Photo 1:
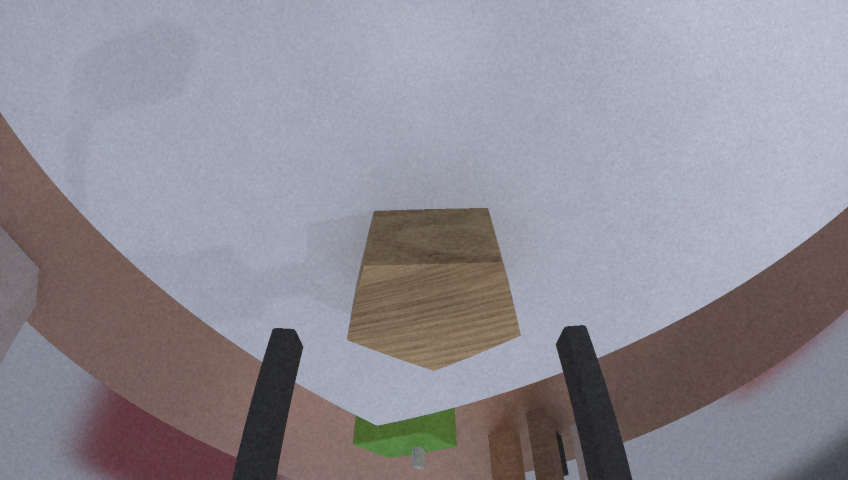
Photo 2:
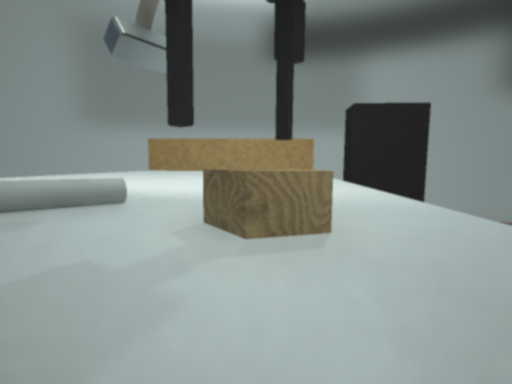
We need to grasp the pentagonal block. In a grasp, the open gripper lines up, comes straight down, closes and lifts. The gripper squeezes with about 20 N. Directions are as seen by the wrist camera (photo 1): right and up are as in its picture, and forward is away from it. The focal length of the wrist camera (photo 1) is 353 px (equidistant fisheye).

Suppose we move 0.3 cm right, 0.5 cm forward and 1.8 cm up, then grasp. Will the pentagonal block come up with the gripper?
No

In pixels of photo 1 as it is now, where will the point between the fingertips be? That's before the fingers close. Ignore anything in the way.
(439, 286)

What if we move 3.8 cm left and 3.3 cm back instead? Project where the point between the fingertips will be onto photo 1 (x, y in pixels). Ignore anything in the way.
(287, 370)

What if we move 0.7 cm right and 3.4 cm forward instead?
(444, 318)

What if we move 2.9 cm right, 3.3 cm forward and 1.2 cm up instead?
(496, 291)
